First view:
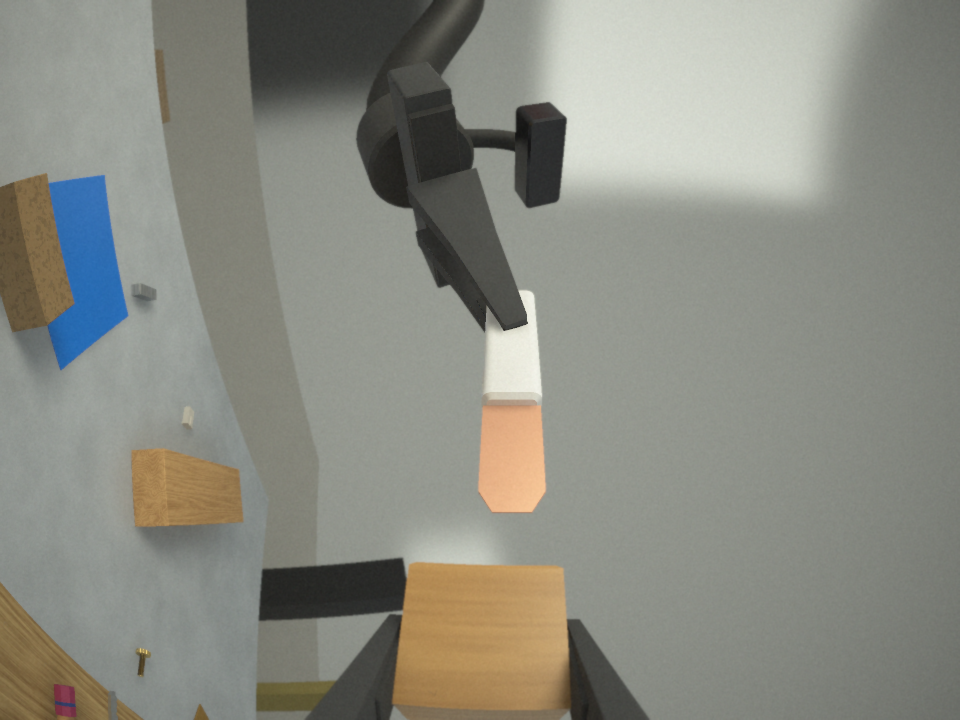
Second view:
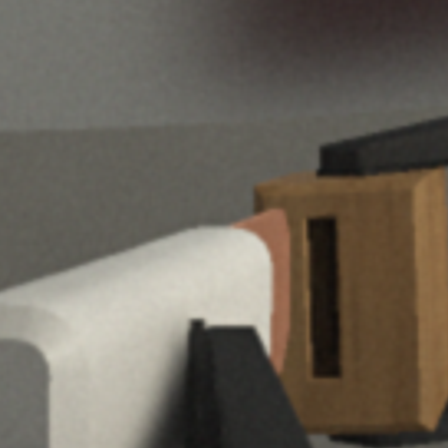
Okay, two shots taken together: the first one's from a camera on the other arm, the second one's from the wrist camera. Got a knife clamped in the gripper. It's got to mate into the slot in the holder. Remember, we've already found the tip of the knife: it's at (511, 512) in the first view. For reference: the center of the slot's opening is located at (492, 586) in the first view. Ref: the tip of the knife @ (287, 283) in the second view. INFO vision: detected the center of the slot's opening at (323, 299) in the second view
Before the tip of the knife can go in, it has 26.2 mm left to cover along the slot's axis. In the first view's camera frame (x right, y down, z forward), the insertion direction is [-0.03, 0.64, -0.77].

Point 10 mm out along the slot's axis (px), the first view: (492, 556)
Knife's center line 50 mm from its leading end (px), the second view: (213, 334)
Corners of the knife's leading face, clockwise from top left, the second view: (285, 238), (290, 238), (289, 327), (285, 327)
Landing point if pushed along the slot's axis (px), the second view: (318, 262)
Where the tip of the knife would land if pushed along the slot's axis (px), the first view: (512, 587)
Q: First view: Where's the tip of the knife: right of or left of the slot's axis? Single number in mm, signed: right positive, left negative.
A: 5.7
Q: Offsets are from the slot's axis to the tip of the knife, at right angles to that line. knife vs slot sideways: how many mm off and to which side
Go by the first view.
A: 5.7 mm, right
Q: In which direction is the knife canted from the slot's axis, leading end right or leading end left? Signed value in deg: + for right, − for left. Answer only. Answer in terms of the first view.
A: -0.6
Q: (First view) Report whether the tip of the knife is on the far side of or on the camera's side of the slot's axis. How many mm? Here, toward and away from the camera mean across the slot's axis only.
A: Far side, 0.7 mm
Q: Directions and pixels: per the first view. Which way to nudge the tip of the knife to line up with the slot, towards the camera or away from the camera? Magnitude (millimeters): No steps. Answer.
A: Towards, 0.7 mm
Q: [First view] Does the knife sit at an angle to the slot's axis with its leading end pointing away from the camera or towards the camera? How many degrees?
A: Away, 1.2°
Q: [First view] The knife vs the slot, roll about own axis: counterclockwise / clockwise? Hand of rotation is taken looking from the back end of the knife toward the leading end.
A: Clockwise
